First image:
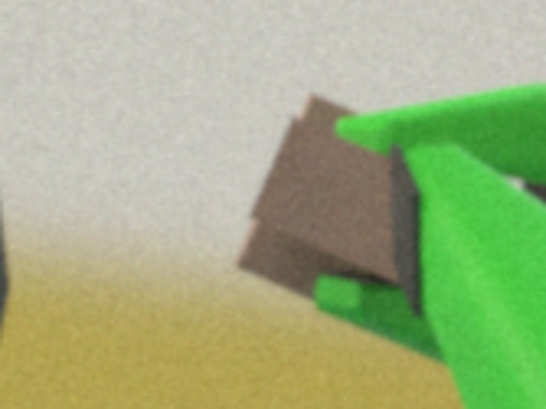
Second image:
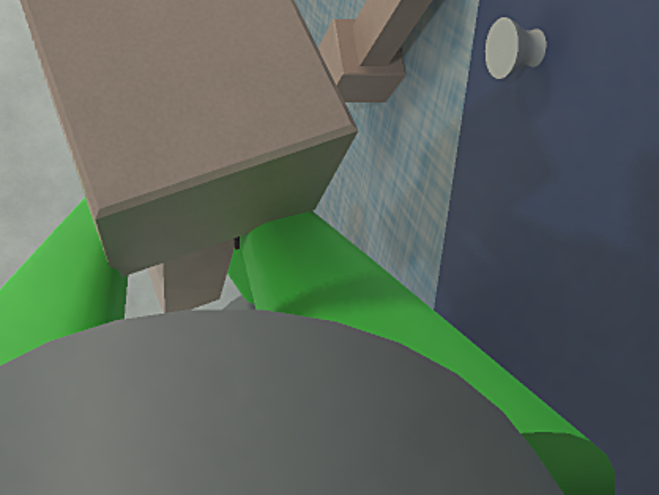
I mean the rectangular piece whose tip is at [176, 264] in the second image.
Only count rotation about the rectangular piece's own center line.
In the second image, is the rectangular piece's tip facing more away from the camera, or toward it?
Away
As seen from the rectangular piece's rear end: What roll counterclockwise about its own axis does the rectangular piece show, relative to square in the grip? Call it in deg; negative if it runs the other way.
16
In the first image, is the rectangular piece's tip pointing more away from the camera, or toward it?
Toward
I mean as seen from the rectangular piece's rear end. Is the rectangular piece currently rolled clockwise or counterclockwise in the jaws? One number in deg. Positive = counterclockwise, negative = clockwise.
16
